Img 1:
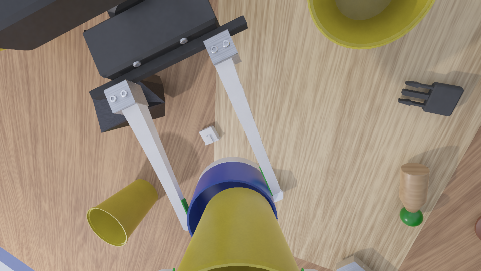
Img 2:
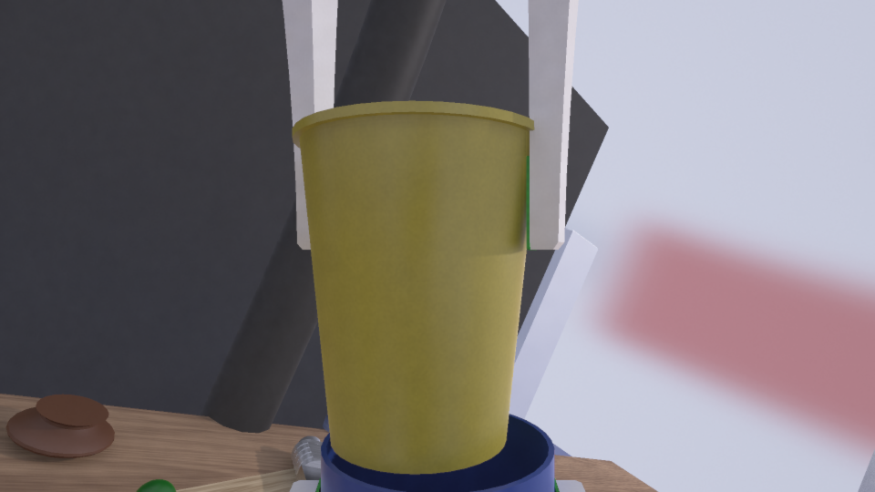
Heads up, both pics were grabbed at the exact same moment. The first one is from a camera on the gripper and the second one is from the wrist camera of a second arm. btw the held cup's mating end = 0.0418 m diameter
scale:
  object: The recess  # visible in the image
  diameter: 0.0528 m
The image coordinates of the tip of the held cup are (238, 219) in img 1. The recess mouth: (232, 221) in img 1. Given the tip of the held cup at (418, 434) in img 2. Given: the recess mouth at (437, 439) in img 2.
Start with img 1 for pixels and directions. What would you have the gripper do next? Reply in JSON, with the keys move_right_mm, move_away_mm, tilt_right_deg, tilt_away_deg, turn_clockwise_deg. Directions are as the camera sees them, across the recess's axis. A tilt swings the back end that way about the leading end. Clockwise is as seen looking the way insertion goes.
{"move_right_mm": -3.8, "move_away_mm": 2.5, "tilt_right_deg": 0, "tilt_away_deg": 0, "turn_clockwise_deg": 0}
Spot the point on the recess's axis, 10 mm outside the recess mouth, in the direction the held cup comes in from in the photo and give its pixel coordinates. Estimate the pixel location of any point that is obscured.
(231, 231)
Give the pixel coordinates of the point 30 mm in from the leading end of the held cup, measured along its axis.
(238, 253)
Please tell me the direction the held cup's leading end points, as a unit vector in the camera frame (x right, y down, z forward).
[-0.01, -0.26, 0.97]
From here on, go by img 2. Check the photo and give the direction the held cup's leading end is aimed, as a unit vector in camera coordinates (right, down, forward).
[0.00, 1.00, -0.01]
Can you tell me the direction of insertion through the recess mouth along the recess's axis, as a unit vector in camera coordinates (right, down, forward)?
[0.00, 1.00, -0.01]
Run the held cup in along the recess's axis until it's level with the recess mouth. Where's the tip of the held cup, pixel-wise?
(418, 440)
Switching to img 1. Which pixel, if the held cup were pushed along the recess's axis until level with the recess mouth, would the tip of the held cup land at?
(238, 217)
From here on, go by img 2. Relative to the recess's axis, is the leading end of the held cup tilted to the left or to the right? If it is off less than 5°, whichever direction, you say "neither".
neither
